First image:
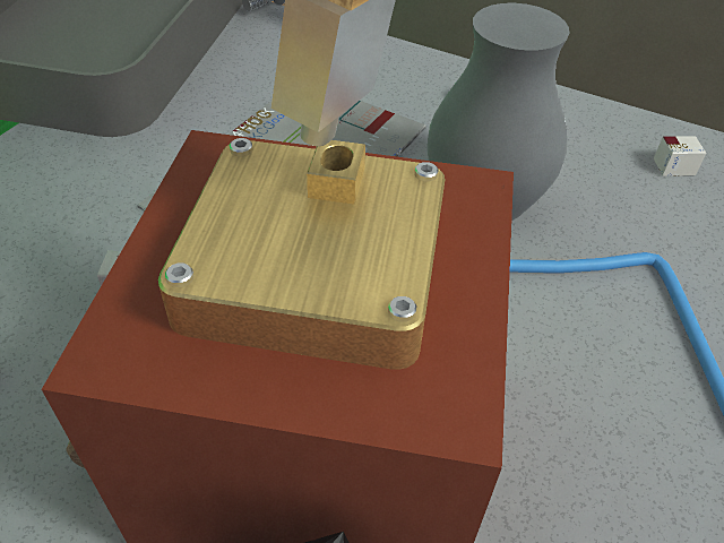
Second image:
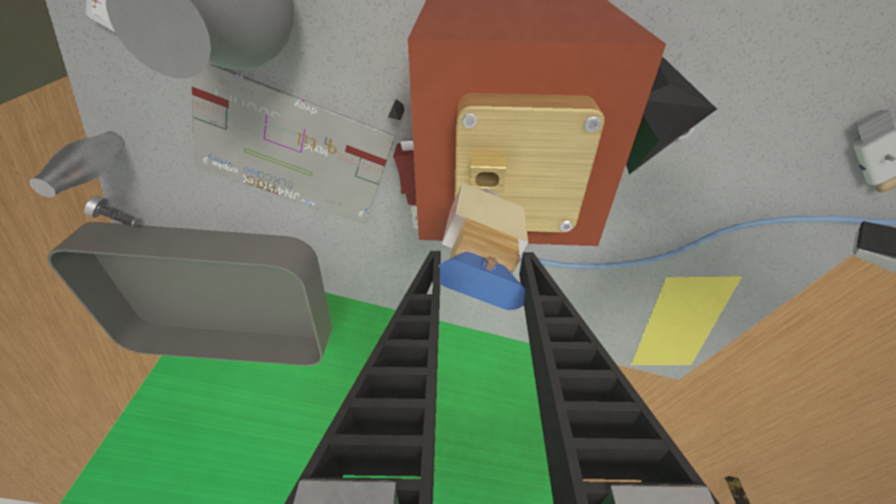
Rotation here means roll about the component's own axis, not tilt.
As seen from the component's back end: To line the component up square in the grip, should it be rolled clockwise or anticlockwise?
Anticlockwise
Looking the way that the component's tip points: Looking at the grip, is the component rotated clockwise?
Yes
